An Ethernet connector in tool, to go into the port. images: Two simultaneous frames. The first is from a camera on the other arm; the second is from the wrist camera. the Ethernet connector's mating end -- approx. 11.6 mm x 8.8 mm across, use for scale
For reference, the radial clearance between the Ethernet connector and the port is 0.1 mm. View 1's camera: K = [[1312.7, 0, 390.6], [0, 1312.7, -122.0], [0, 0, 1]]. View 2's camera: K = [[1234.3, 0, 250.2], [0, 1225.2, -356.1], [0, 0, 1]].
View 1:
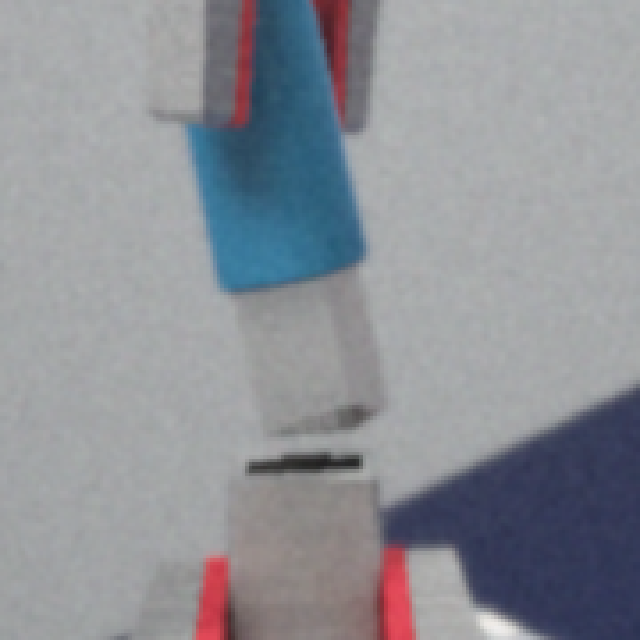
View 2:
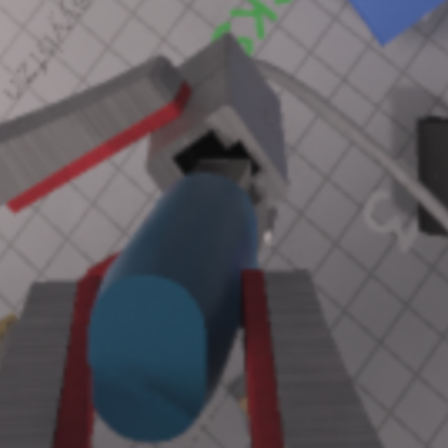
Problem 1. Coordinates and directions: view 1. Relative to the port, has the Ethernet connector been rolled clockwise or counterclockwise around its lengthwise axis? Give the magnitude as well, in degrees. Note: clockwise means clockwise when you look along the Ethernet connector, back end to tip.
34 degrees clockwise

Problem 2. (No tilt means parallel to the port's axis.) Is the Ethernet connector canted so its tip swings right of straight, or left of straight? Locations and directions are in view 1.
Right

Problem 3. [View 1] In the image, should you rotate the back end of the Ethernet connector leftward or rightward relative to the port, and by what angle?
Rightward, 12°

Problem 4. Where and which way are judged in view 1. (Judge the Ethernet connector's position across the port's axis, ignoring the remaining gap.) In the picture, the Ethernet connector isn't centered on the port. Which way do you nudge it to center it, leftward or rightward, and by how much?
Leftward, 2 mm

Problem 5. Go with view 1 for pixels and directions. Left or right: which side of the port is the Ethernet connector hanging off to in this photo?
right

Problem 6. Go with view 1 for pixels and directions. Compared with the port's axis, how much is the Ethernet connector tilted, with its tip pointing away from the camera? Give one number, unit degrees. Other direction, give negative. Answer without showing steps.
2

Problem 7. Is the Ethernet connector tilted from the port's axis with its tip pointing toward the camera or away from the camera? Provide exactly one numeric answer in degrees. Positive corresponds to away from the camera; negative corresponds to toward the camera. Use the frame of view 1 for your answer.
2
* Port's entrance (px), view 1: (304, 465)
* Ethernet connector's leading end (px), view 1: (326, 422)
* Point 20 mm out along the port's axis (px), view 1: (301, 262)
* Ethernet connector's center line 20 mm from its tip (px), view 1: (284, 227)
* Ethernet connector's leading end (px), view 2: (226, 205)
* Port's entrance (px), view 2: (217, 178)
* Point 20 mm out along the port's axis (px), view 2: (214, 250)
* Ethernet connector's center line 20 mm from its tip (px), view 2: (199, 258)
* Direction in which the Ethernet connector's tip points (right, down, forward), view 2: [0.14, 0.14, 0.98]
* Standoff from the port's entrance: 4 mm
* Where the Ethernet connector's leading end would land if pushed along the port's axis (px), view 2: (226, 192)
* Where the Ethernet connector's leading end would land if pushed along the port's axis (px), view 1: (327, 464)
